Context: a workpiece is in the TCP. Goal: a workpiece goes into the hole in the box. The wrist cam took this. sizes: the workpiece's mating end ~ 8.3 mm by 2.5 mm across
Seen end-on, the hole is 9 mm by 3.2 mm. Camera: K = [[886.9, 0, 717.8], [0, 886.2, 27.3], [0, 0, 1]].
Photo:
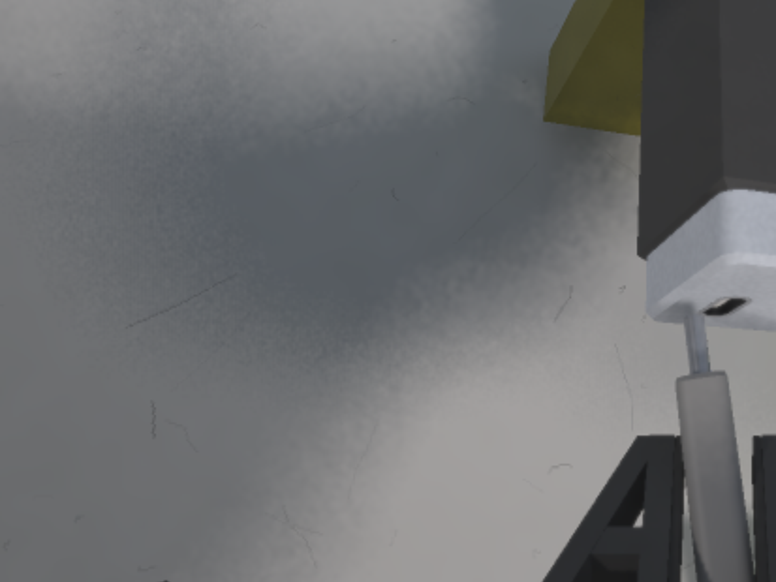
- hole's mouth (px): (724, 306)
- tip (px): (693, 320)
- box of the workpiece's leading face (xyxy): [683, 314, 704, 327]
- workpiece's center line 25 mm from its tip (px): (722, 551)
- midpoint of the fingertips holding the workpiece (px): (718, 453)
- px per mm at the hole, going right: 7.9
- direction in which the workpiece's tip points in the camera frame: [-0.14, -0.87, 0.47]
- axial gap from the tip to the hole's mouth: 0.0018 m
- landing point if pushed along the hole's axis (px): (693, 306)
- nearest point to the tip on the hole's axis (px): (724, 321)
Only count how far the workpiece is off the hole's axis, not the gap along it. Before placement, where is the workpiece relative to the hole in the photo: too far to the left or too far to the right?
It's too far to the left.
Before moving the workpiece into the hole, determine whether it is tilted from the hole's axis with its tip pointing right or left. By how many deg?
left, 7 degrees
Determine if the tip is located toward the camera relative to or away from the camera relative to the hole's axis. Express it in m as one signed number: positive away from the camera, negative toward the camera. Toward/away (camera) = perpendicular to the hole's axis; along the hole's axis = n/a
-0.0006
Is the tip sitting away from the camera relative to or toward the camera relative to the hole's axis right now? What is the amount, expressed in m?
toward, 0.0006 m
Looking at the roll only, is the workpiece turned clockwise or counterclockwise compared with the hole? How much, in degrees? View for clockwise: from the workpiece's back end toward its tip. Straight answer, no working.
counterclockwise, 23 degrees
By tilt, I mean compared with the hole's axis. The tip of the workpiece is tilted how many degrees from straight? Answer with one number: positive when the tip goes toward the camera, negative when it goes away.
+3°
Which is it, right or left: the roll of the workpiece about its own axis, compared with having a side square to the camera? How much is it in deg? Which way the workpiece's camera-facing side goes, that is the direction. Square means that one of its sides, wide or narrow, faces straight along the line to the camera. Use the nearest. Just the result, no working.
0 degrees
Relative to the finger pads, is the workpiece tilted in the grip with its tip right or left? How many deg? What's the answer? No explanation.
left, 8 degrees
